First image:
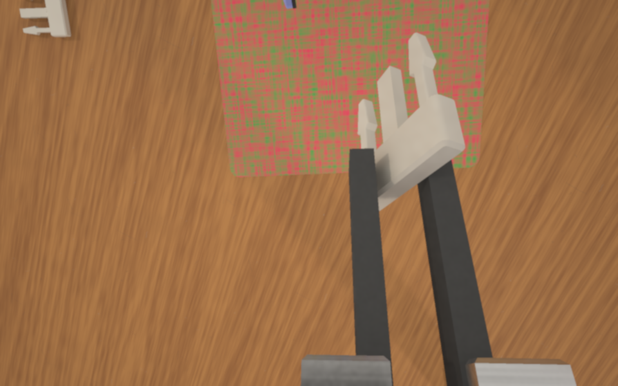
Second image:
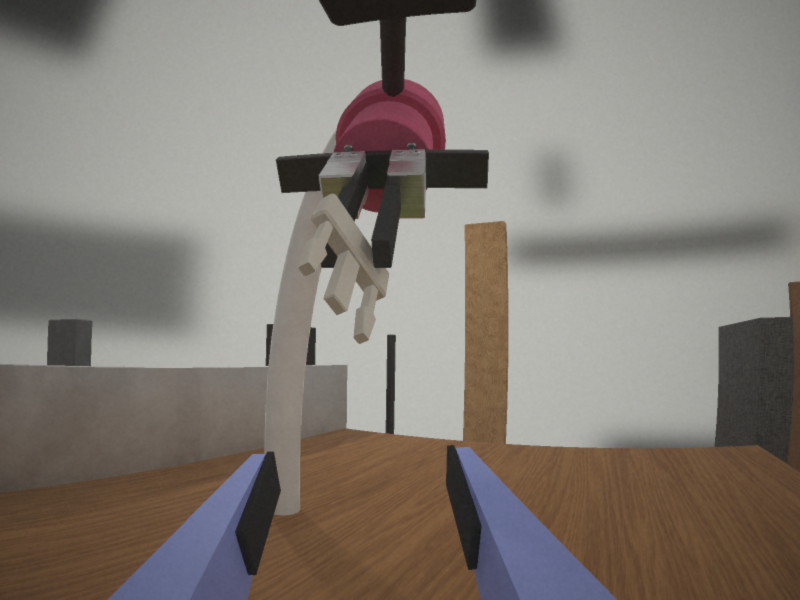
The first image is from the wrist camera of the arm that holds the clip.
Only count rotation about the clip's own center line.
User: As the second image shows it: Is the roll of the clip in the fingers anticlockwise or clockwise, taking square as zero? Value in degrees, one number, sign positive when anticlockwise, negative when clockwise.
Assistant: 27
